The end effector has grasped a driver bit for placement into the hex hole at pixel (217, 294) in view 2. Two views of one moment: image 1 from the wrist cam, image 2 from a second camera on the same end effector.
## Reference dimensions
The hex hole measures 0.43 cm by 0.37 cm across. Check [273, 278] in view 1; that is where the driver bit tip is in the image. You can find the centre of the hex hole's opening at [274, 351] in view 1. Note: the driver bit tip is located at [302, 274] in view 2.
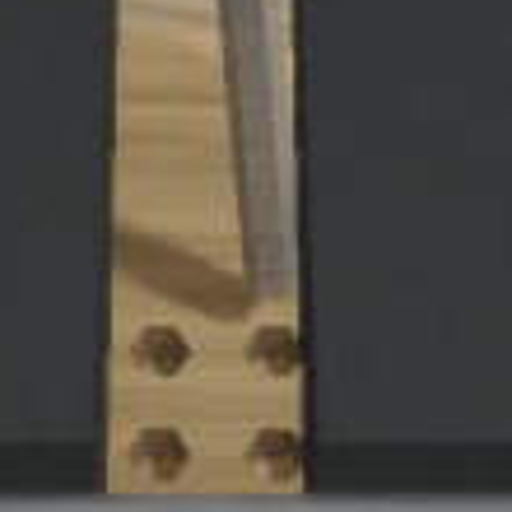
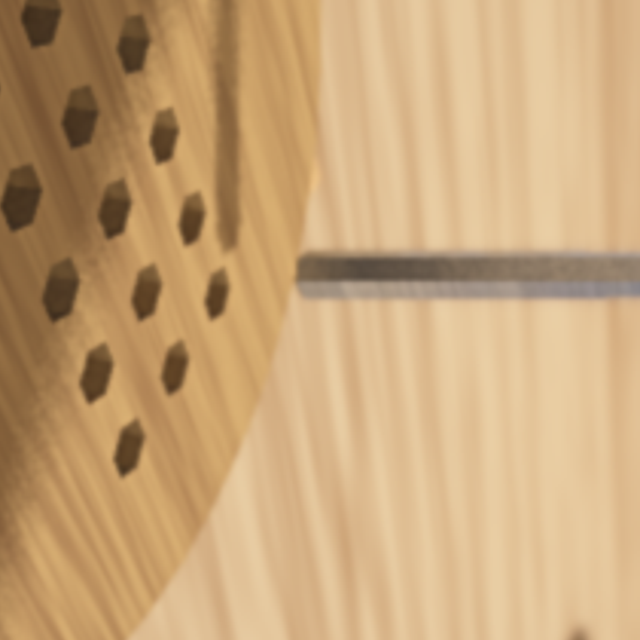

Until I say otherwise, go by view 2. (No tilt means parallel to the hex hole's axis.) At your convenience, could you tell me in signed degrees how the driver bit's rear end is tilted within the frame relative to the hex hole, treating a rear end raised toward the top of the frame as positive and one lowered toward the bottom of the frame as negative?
+7°

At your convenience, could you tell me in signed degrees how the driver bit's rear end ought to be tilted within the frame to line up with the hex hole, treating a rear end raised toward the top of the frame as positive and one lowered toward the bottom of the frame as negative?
-7°

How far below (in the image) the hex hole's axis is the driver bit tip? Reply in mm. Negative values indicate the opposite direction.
-2.1

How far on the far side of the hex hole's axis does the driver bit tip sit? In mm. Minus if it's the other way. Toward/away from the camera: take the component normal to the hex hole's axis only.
1.7

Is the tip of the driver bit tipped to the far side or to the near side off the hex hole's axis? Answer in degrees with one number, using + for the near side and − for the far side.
1

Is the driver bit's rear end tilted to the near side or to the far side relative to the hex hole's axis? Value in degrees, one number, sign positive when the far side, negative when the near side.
1
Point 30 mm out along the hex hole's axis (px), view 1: [284, 111]
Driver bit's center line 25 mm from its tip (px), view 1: [252, 38]
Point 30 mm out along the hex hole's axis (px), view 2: [634, 341]
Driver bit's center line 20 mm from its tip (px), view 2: [579, 274]
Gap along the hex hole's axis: 5.0 mm
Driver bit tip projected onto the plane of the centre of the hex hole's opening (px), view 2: [232, 266]
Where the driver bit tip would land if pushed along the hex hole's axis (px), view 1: [272, 314]

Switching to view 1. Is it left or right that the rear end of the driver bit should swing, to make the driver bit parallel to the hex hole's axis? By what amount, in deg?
Right, 4°

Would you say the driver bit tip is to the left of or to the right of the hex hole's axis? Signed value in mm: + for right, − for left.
-0.3
